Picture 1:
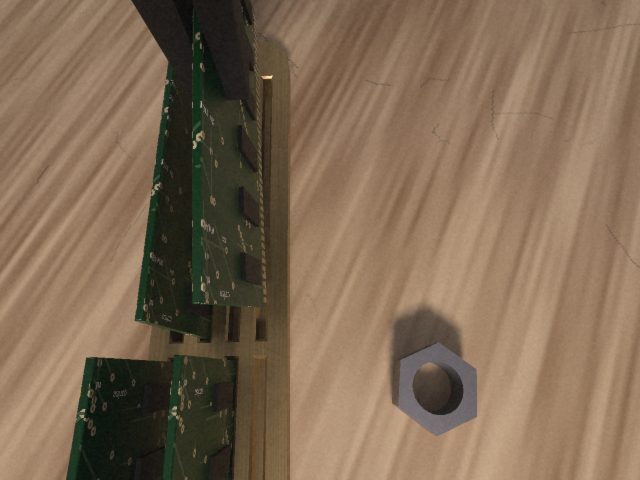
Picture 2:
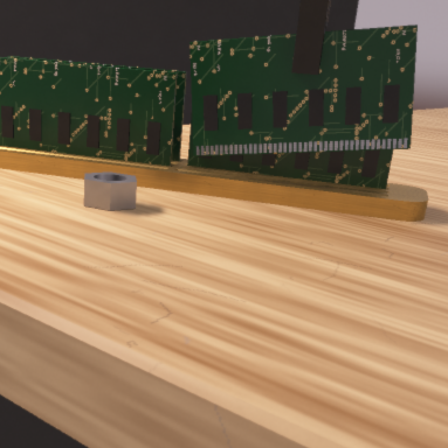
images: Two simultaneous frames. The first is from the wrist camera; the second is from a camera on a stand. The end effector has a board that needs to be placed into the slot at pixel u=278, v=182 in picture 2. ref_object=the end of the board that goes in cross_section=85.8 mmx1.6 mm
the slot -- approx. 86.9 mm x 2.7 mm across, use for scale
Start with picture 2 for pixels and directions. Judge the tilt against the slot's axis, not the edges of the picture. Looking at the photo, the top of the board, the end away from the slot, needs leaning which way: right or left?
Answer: right
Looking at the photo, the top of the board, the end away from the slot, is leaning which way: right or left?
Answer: left
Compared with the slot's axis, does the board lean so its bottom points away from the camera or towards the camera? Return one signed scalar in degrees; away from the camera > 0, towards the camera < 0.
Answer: -5
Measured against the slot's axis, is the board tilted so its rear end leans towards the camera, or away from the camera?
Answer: away
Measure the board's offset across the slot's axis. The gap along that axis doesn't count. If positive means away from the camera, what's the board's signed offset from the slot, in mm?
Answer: -1.1 mm
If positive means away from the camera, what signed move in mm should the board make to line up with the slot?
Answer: +1.1 mm
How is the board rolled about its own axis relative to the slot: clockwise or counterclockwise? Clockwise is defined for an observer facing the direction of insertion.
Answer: counterclockwise
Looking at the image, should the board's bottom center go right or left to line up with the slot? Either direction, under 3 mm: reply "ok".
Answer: left
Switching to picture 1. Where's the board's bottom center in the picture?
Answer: [258, 151]
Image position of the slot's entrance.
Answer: [263, 192]
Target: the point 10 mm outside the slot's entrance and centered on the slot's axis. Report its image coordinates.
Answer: [258, 176]
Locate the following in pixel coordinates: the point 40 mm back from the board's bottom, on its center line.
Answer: [205, 59]
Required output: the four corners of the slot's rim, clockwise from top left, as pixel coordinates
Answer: [262, 79], [270, 79], [265, 334], [255, 335]
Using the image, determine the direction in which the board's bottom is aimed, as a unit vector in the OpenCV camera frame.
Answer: [0.08, 0.19, 0.98]
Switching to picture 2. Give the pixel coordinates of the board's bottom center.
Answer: [298, 152]
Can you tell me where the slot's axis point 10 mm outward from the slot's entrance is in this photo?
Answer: [281, 157]
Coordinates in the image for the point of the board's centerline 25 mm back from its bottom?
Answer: [298, 86]
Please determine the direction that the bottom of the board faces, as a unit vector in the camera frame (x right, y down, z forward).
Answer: [0.05, 0.95, 0.31]
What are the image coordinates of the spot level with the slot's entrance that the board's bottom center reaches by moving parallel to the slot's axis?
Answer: [293, 184]
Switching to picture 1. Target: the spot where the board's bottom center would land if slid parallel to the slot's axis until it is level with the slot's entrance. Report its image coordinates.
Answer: [265, 173]
